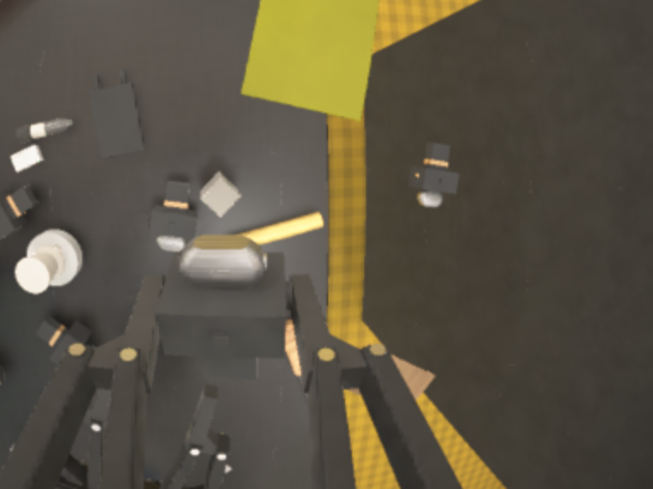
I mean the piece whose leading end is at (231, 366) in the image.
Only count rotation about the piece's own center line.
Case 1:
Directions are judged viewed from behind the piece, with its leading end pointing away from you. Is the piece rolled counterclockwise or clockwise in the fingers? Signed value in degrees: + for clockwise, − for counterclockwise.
5
